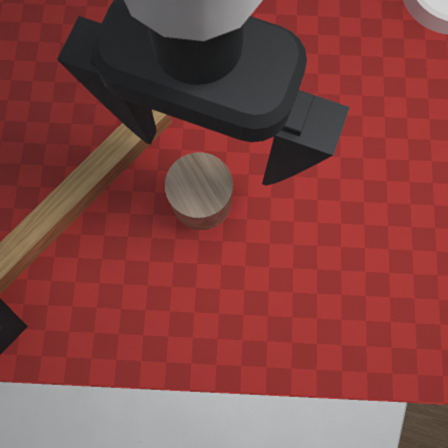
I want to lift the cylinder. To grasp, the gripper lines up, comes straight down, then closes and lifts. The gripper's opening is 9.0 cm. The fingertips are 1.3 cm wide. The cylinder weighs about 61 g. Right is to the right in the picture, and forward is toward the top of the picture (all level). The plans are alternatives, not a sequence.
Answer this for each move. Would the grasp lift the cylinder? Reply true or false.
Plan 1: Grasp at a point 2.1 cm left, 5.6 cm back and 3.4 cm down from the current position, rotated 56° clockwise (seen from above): false
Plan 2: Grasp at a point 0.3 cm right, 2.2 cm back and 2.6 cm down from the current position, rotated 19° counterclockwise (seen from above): true
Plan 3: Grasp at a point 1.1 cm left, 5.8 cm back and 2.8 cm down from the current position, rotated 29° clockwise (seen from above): false
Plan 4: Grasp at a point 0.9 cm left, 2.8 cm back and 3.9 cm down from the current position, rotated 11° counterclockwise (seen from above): true
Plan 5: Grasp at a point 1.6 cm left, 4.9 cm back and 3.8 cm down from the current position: false
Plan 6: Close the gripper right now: false
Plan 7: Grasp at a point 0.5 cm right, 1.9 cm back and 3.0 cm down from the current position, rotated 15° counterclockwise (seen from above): true
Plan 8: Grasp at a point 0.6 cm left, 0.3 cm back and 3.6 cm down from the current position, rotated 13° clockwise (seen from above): true
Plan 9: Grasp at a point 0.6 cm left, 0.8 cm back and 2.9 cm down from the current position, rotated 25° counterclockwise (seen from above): true
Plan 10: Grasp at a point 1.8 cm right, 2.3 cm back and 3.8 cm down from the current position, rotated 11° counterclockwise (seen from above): false
